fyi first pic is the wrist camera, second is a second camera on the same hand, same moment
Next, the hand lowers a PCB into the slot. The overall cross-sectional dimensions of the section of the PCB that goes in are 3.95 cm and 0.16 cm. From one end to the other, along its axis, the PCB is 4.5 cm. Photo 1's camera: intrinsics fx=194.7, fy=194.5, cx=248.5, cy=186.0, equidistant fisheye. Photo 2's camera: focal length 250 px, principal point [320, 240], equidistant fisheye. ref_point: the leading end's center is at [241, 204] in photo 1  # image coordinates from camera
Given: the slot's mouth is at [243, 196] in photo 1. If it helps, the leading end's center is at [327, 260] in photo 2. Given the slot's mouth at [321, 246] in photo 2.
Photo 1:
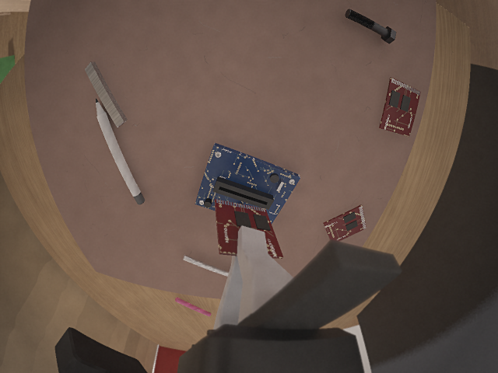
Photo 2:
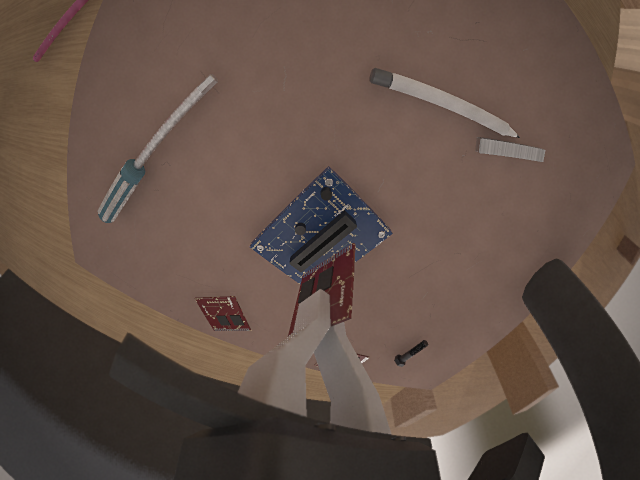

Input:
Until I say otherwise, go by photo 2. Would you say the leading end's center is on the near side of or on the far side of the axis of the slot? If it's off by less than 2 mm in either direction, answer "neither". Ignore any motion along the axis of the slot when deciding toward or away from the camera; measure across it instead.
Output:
neither

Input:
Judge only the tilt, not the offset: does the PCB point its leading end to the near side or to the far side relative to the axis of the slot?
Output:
near side

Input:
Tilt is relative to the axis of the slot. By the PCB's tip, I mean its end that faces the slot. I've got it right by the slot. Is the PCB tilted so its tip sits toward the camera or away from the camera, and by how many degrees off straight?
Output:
Tip toward the camera, 8°

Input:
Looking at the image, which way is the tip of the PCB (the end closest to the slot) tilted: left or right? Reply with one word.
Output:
right
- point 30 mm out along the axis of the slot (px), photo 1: [242, 221]
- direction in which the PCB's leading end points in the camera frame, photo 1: [-0.18, -0.58, 0.79]
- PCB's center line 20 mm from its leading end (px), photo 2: [322, 288]
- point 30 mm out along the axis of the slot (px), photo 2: [322, 278]
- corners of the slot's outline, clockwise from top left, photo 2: [297, 263], [345, 223], [348, 226], [300, 266]
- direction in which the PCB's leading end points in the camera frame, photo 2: [0.14, -0.64, 0.76]
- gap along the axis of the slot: 15 mm
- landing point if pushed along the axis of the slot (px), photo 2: [326, 245]
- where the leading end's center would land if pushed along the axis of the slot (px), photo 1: [241, 193]
